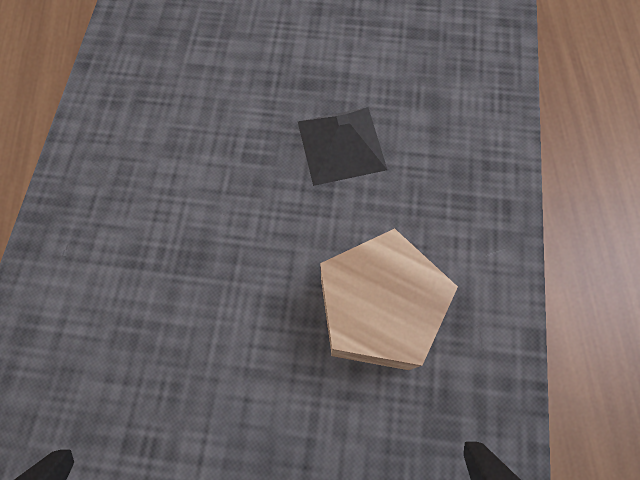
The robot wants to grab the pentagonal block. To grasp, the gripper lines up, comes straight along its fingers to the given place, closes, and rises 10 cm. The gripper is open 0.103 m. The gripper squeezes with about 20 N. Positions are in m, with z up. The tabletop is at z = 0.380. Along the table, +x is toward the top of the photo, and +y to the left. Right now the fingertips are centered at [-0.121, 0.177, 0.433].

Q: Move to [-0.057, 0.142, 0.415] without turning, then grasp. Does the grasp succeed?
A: No

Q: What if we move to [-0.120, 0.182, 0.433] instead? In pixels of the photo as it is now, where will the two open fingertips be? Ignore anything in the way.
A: [52, 454] and [443, 447]

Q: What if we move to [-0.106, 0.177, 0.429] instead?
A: [89, 398] and [454, 390]
